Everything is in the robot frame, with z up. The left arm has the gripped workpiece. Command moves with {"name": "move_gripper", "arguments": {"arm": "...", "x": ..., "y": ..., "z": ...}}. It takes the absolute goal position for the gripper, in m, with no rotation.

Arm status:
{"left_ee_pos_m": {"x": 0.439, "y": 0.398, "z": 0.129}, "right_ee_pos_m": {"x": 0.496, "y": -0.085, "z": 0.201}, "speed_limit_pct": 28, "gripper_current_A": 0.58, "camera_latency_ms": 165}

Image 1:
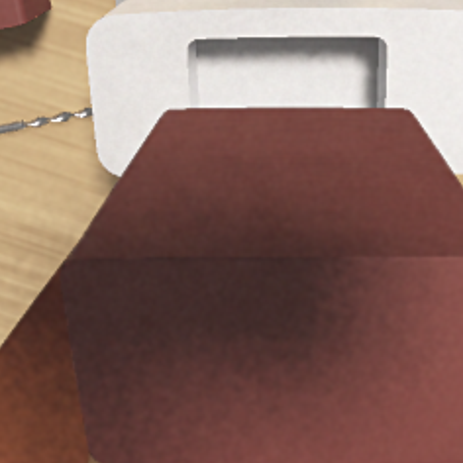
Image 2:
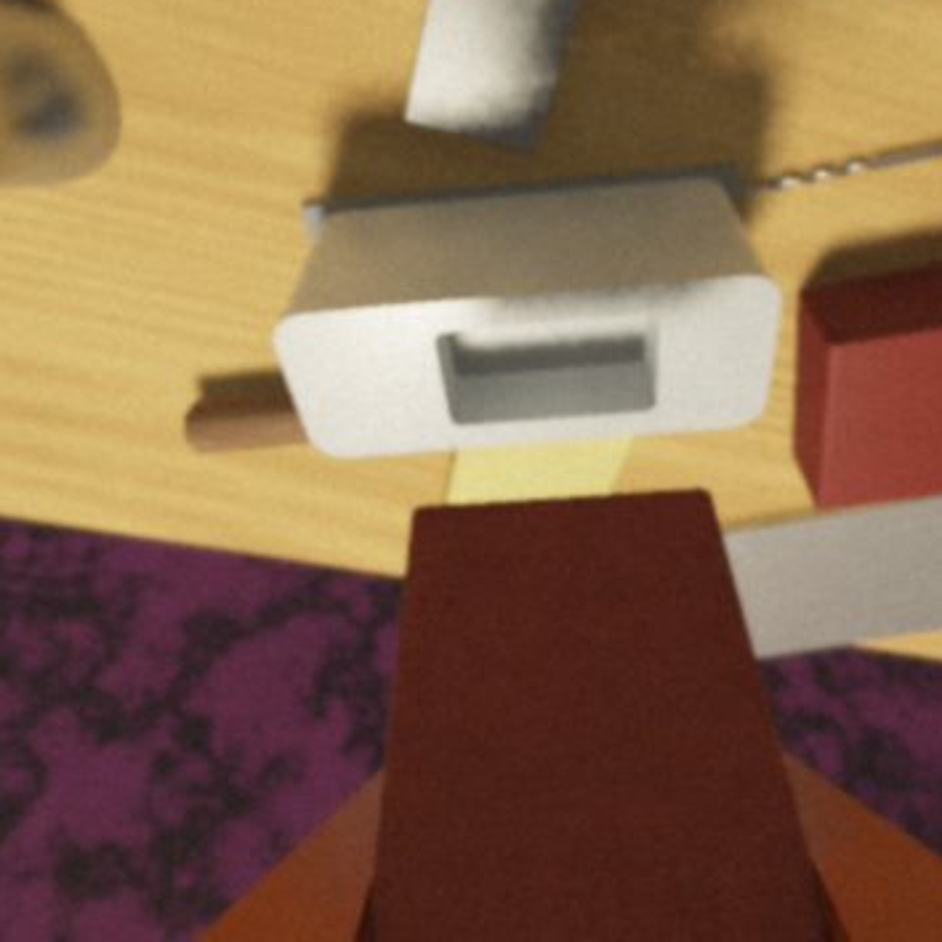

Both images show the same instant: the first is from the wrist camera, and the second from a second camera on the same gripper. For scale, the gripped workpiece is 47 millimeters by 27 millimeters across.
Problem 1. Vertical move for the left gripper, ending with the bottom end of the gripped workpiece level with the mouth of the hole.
{"name": "move_gripper", "arguments": {"arm": "left", "x": 0.439, "y": 0.398, "z": 0.082}}
